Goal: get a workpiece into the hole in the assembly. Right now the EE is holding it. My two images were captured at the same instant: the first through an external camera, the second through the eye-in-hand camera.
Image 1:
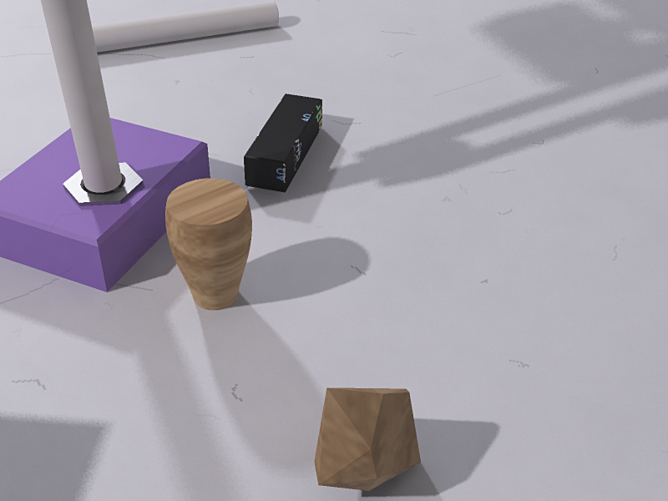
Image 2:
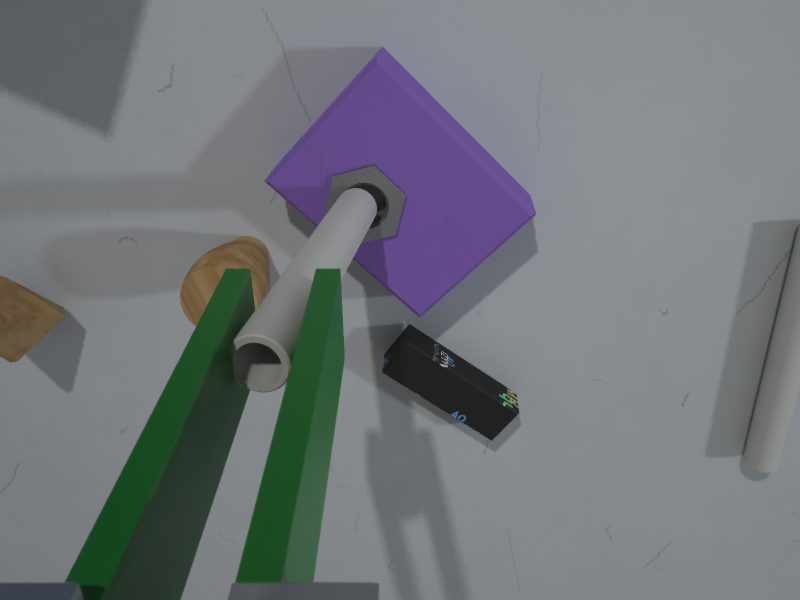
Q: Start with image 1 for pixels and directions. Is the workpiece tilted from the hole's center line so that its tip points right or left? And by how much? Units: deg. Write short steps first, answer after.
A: Tip at [102, 180]
50 mm back along its center line: [74, 49]
If it were straight, that would be at [78, 43]
The difference has a component of 4.9 px left
At about 3.44 px/mm, that's 4.9 / 3.44 = 1.4 mm
Its rear end leans asin(1.4 / 50) = 2° that way, so its tip points right
So: 2 degrees right
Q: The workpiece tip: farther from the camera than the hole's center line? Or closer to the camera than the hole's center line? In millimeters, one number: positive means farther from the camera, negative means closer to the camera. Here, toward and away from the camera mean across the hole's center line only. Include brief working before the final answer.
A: Image 1: tip at [102, 180], hole at [103, 181]
Image 2: tip at [356, 207], hole at [364, 206]
Let g be the gap along the axis, d the offset away from image 1's camera, and s the offset to the right in image 1
s ≈ 0.0 mm
In image 1 it looks 0.4 mm out along the axis: 0.84 g + 0.55 d = 0.4
In image 2 it looks -2.1 mm across the axis (right is positive): 0.97 d + 0.26 s = -2.1
Solving: g = 1.9 mm, d = -2.2 mm
So: -2.2
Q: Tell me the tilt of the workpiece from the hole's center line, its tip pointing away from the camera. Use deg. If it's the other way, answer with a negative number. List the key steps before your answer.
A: If it were straight, the workpiece would be seen about 57° from end-on
It's seen about 53° from end-on
Its rear end leans 57 - 53 = 4° closer to the camera, so its tip points farther from the camera
So: 4
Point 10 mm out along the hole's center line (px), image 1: [98, 157]
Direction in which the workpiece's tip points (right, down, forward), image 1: [-0.01, 0.73, 0.69]
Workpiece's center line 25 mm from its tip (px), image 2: [339, 234]
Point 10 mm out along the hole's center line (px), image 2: [361, 217]
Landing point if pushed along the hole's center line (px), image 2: [357, 205]
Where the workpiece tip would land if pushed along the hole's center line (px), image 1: [103, 185]
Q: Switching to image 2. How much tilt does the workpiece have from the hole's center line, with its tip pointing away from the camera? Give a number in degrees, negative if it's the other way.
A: 0
